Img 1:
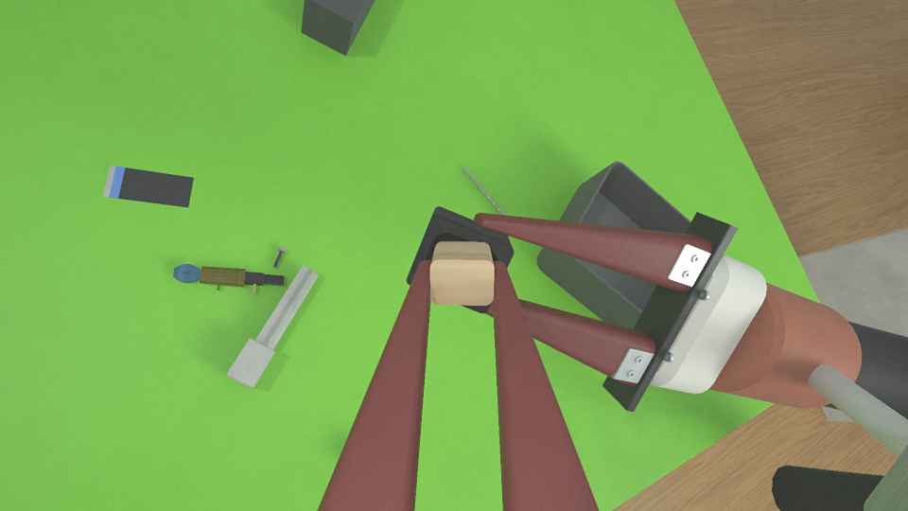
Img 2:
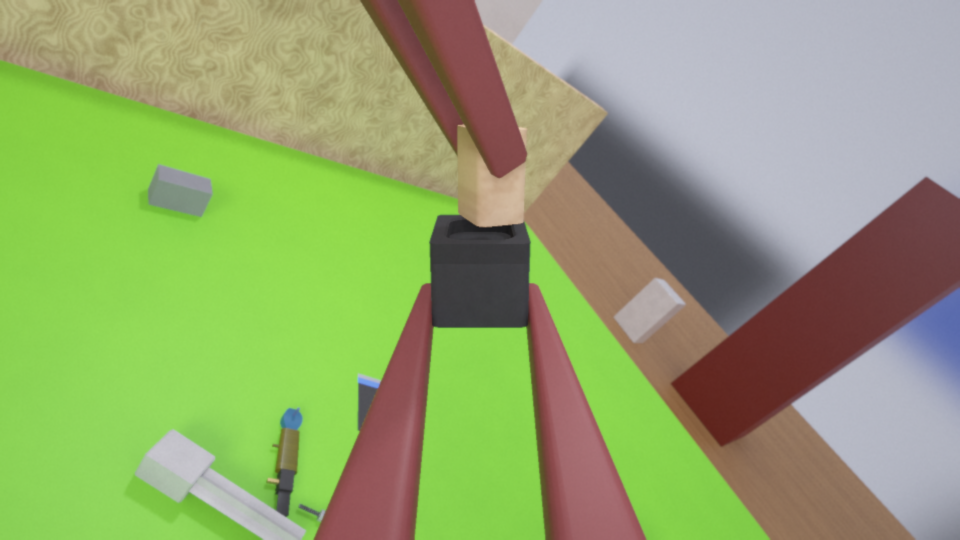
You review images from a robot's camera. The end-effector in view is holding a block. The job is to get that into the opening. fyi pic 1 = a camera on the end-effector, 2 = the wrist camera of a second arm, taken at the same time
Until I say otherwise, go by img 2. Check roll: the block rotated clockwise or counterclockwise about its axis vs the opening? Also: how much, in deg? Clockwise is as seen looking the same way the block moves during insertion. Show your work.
Across its leading end, its midline runs from (466, 219) to (512, 215)
Matched to the opening, that would run from (465, 216) to (514, 217)
So it's rolled about 22° counterclockwise
=> counterclockwise, 22 degrees
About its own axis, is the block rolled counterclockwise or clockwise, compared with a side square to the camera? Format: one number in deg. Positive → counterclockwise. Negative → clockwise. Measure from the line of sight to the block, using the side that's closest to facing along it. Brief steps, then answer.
Across its leading end, its midline runs from (466, 219) to (512, 215)
Square to the camera, that would run from (465, 216) to (514, 217)
So it's rolled about 23° counterclockwise
=> +23
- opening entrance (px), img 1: (459, 266)
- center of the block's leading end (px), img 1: (462, 261)
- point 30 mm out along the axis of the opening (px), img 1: (458, 294)
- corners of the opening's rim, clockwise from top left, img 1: (438, 230), (500, 255), (479, 301), (419, 277)
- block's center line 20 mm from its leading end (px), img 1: (462, 278)
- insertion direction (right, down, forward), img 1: [0.02, -0.25, 0.97]
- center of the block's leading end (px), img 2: (489, 217)
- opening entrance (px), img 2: (480, 227)
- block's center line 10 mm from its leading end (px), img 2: (490, 181)
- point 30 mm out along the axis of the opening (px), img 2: (480, 118)
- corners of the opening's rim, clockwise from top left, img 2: (450, 217), (509, 217), (514, 239), (445, 239)
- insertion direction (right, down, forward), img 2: [0.00, 0.94, 0.34]
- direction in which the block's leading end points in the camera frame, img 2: [-0.01, 0.94, 0.34]
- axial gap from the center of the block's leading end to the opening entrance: 3.1 mm
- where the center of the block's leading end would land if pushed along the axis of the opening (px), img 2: (489, 227)
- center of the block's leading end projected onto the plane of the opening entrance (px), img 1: (462, 259)
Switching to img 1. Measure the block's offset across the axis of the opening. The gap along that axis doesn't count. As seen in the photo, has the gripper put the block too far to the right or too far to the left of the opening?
It has put it too far to the right.
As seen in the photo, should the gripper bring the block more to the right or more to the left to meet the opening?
It should bring it more to the left.
